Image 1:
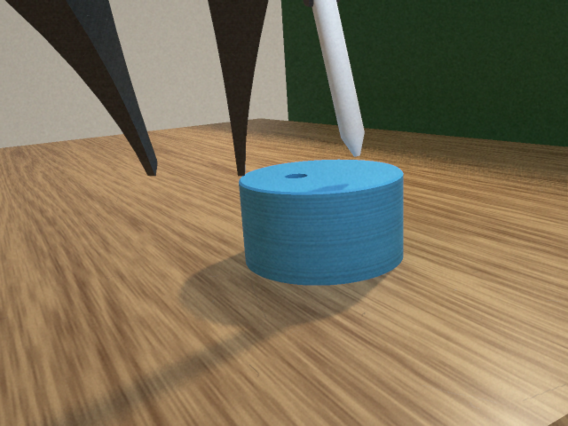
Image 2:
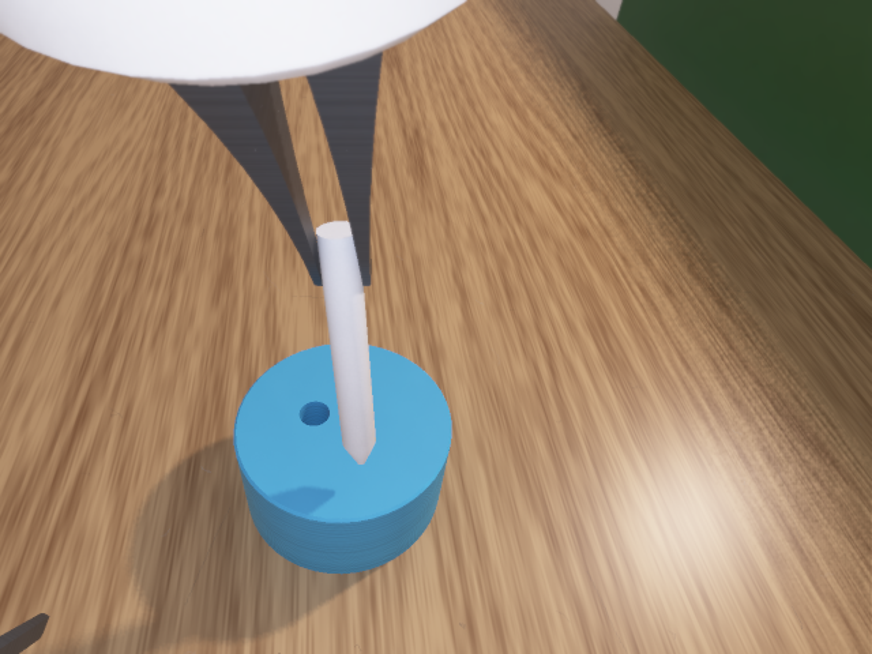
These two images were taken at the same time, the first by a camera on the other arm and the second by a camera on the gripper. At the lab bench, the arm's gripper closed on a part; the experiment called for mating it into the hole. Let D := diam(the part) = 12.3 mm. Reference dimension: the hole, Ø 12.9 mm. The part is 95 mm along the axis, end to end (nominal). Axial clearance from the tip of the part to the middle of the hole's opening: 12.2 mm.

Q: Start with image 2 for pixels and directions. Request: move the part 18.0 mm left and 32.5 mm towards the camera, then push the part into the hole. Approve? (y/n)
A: No. That move goes the wrong way. Swing the part's rear end 4° right and 12° towards the camera, pivoting on its tip. Move the part 18.0 mm left and 32.5 mm away from the camera. Then guide it straight in.
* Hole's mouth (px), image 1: [296, 176]
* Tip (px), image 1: [357, 156]
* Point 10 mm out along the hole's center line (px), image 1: [294, 158]
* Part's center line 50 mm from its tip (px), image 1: [336, 58]
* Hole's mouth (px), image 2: [314, 413]
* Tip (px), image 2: [361, 461]
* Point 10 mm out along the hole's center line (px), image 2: [313, 399]
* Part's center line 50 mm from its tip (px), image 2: [350, 356]
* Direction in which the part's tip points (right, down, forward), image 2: [0.00, 0.83, 0.56]
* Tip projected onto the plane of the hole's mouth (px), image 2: [360, 478]
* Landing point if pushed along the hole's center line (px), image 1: [357, 179]

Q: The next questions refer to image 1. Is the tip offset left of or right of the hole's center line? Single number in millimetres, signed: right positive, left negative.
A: 33.0

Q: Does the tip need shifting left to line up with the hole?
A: Yes

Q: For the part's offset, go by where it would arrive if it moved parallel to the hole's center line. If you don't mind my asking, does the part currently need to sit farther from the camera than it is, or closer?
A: farther
